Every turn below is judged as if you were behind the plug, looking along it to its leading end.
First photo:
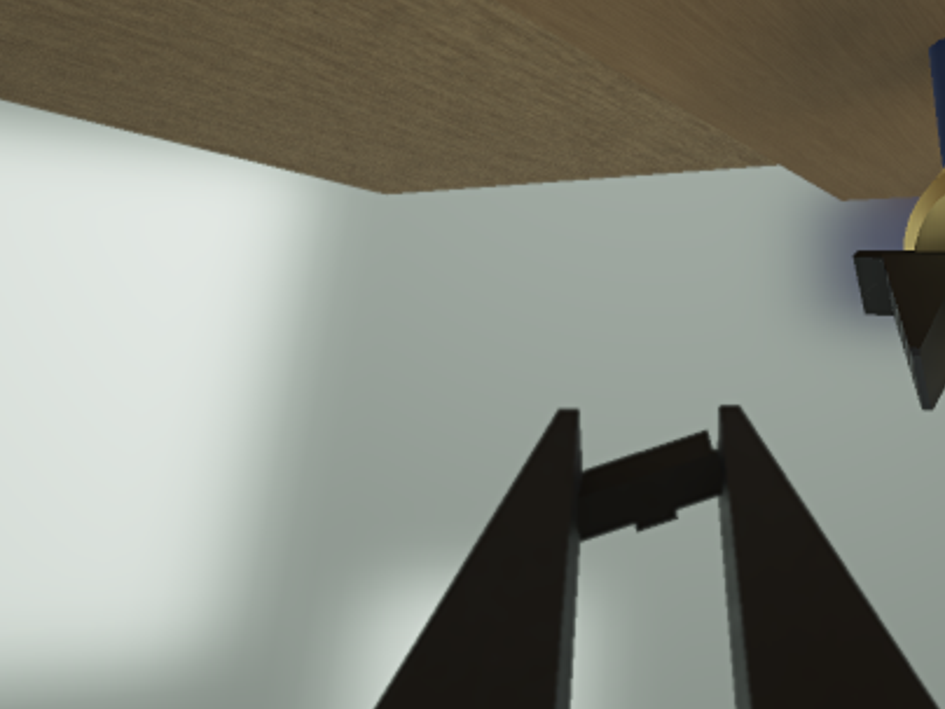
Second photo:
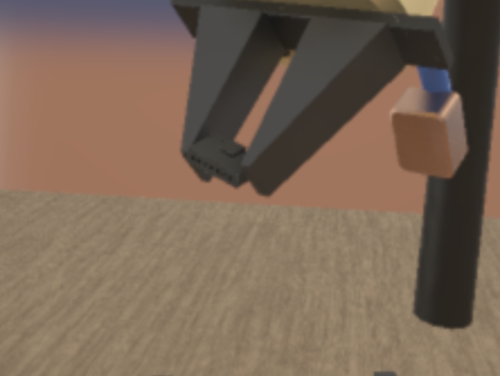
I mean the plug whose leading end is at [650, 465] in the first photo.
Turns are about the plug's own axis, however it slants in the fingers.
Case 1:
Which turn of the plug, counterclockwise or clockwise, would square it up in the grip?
Clockwise
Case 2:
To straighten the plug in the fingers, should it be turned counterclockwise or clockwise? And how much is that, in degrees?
Clockwise, 16 degrees
